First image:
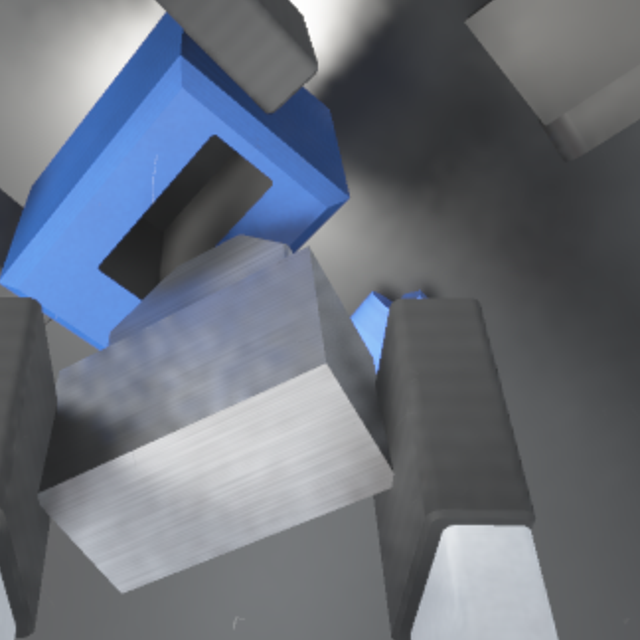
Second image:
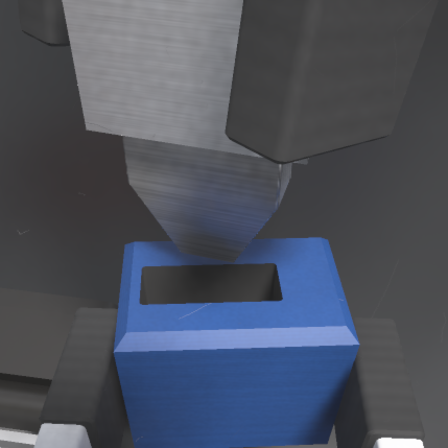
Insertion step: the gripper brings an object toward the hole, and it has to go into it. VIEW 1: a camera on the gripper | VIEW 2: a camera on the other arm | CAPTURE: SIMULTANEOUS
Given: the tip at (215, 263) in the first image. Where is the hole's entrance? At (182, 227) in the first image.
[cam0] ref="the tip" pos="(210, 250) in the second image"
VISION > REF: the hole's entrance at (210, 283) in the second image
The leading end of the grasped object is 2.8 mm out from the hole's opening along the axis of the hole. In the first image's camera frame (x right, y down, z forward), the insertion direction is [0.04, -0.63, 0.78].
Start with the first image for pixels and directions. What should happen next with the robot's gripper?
Twist the object 20° counterclockwise, as seen from its back end. Move the object 4.7 mm left and 3.9 mm toward the camera. Then push it straight in.
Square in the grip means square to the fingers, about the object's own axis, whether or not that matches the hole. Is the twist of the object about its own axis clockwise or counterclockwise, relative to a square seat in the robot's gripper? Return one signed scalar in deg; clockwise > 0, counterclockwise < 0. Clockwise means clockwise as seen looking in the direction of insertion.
-30
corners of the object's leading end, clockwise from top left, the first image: (174, 268), (240, 233), (255, 258), (190, 291)
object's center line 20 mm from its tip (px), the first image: (214, 343)
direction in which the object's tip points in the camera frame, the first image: [0.04, -0.63, 0.78]
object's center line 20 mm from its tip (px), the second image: (209, 148)
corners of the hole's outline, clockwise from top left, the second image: (141, 266), (276, 263), (283, 300), (139, 304)
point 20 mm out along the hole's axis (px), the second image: (210, 184)
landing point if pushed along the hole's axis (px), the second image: (210, 262)
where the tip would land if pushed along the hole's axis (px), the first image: (215, 253)
